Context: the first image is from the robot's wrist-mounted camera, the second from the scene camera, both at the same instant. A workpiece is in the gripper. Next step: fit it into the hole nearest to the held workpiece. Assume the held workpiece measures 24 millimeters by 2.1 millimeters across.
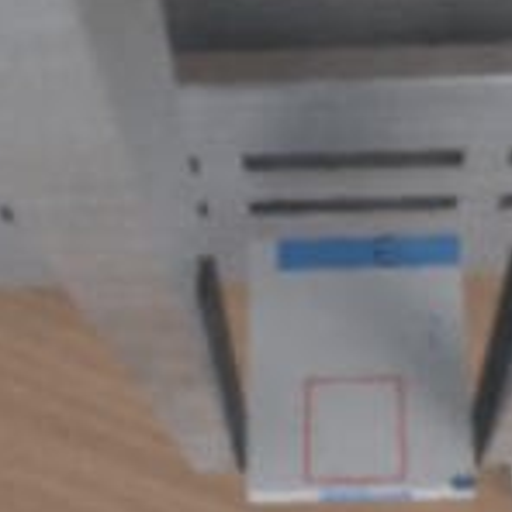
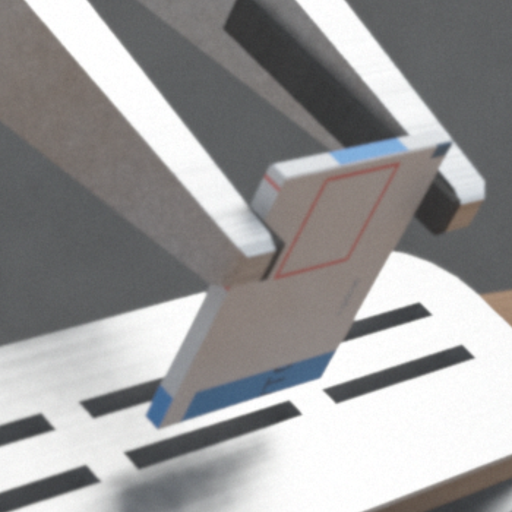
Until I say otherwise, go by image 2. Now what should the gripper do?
It's lined up and straight, so guide it straight in.
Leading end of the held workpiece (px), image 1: [353, 241]
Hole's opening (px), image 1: [353, 205]
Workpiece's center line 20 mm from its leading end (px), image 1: [358, 395]
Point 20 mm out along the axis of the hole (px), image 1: [356, 355]
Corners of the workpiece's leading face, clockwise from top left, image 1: [249, 238], [458, 232], [456, 244], [251, 250]
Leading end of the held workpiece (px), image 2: [235, 398]
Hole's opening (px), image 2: [216, 433]
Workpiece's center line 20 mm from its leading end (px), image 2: [314, 249]
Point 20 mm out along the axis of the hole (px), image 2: [293, 288]
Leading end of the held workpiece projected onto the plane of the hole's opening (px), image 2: [216, 433]
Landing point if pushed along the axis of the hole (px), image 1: [353, 205]
